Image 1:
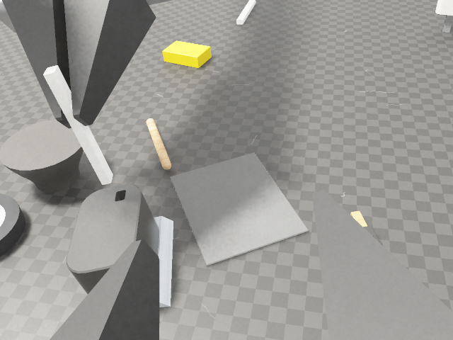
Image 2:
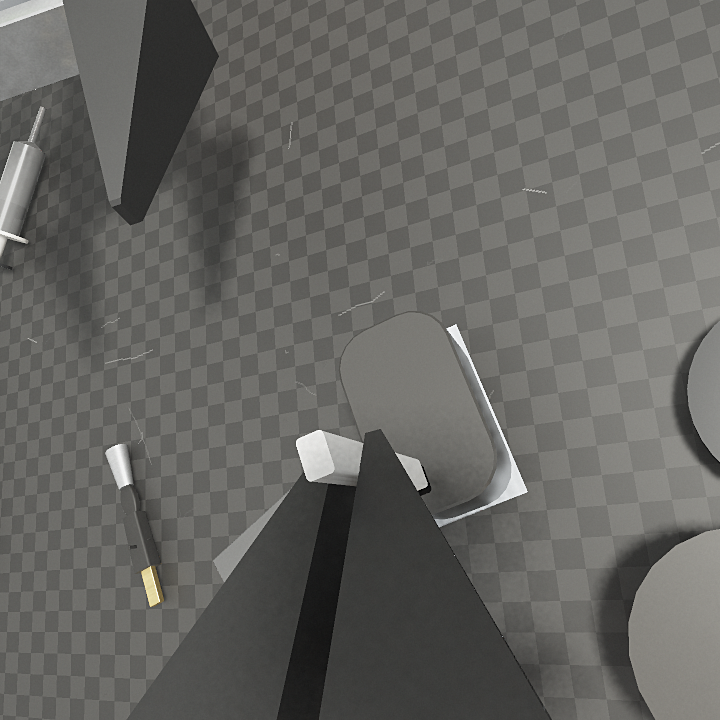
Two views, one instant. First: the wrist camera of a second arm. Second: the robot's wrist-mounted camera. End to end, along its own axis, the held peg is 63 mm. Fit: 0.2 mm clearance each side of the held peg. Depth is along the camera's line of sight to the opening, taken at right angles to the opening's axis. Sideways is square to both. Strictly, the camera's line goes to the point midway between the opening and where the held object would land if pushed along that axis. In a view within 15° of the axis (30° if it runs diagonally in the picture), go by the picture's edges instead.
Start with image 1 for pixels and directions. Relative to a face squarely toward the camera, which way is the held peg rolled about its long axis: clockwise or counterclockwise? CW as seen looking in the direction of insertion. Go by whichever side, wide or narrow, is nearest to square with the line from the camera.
clockwise
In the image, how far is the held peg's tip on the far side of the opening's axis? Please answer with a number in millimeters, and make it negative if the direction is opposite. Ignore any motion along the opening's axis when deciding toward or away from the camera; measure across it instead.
1.2
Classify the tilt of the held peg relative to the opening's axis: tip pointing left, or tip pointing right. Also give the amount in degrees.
left, 1 degree
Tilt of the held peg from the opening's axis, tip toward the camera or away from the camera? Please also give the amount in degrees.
toward, 1 degree
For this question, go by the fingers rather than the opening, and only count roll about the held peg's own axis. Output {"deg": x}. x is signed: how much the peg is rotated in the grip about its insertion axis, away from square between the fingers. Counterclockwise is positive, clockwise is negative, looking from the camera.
{"deg": 8}
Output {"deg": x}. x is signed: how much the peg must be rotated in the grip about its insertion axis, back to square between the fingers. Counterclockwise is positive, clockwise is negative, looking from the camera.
{"deg": -8}
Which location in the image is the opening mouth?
(120, 195)
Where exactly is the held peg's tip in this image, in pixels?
(107, 179)
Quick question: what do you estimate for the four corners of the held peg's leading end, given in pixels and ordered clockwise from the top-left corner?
(104, 176), (113, 174), (111, 183), (101, 185)
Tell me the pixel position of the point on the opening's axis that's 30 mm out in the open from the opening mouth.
(97, 152)
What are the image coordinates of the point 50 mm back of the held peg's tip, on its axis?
(63, 95)
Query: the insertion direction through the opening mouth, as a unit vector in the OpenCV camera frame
[0.22, 0.74, 0.63]
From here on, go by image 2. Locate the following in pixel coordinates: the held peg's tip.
(414, 475)
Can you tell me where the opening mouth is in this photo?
(417, 481)
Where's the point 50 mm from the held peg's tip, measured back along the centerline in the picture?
(343, 461)
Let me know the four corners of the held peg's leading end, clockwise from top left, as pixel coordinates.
(400, 465), (418, 458), (428, 486), (410, 493)
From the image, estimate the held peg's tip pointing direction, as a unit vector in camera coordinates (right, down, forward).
[0.33, 0.22, 0.92]
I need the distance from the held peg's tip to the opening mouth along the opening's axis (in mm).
12.0 mm
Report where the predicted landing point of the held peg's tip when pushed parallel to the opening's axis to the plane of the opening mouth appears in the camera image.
(426, 479)
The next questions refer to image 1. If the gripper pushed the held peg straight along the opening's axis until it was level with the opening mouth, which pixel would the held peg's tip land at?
(116, 195)
